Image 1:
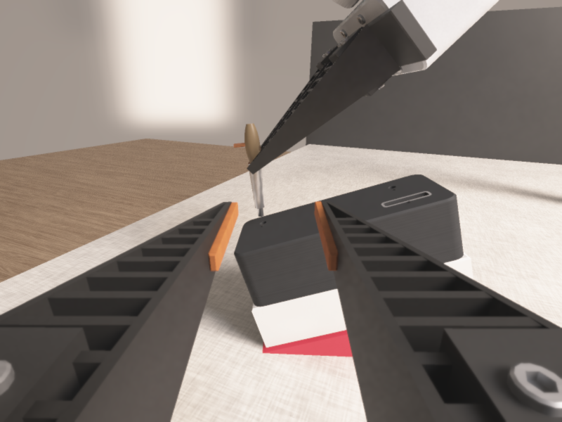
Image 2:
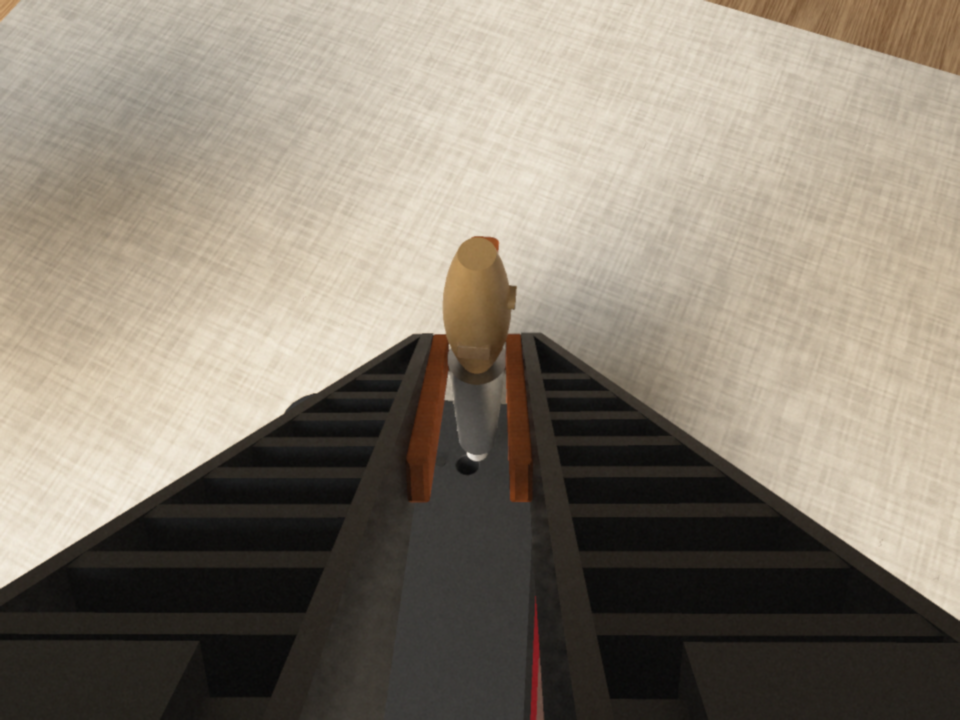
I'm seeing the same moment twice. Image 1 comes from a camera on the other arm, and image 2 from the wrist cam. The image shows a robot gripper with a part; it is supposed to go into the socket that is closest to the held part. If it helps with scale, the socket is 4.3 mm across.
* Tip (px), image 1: (260, 215)
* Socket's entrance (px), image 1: (263, 222)
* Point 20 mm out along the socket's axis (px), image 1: (253, 195)
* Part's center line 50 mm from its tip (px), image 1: (251, 138)
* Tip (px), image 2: (477, 451)
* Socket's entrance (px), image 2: (467, 464)
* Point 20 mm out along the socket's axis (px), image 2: (464, 398)
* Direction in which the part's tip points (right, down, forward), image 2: [0.00, 0.50, 0.86]
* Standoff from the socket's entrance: 5 mm
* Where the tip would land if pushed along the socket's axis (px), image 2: (477, 464)
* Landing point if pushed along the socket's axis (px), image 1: (263, 221)

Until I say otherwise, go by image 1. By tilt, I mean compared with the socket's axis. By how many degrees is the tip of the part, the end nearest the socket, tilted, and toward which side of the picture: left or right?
12° to the left

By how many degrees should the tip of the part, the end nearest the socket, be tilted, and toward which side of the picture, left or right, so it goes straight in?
12° to the right

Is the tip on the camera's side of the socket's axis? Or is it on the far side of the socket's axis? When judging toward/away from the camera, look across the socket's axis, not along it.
Far side

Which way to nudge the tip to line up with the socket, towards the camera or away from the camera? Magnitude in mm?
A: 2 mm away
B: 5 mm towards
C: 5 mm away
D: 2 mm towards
D
